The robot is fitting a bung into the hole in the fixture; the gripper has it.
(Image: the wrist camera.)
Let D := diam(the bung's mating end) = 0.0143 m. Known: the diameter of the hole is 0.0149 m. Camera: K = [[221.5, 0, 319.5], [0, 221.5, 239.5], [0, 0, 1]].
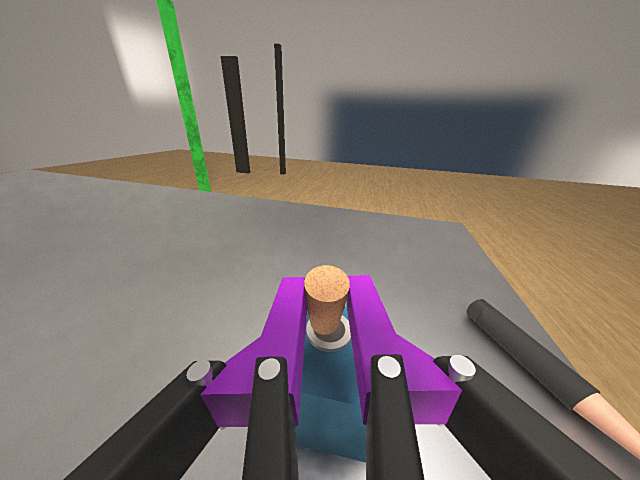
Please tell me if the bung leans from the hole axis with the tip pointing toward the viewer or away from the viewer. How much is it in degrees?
away, 13°
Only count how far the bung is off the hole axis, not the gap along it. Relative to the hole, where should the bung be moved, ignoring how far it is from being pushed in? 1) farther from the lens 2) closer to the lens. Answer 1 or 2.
1
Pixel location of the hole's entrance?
(329, 328)
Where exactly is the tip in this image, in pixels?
(324, 320)
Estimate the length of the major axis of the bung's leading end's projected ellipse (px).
29 px
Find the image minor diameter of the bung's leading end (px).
27 px
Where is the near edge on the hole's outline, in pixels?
(328, 342)
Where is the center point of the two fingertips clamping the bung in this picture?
(326, 291)
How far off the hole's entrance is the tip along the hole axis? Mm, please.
12 mm
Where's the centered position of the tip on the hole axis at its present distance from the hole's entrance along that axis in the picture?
(330, 309)
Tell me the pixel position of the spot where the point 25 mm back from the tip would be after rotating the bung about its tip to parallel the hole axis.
(327, 271)
